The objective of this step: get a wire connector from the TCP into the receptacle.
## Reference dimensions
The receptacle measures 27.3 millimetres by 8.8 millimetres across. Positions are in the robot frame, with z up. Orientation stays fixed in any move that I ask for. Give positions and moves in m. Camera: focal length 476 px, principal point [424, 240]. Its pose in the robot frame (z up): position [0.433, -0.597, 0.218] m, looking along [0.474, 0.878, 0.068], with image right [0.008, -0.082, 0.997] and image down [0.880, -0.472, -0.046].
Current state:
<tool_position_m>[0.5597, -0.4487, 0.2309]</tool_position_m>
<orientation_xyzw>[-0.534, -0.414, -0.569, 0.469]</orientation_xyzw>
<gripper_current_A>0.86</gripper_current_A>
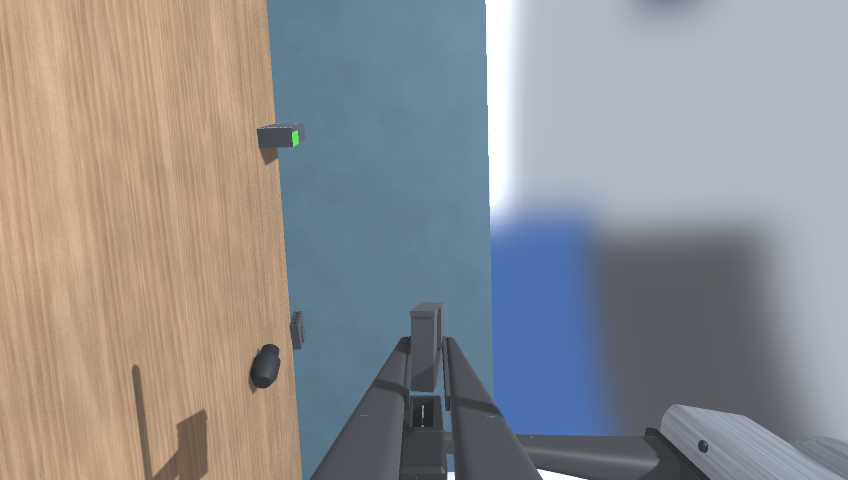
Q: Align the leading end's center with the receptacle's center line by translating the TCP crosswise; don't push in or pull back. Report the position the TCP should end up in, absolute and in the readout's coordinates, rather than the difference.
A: [0.5583, -0.4514, 0.2289]
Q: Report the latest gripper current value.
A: 0.86 A
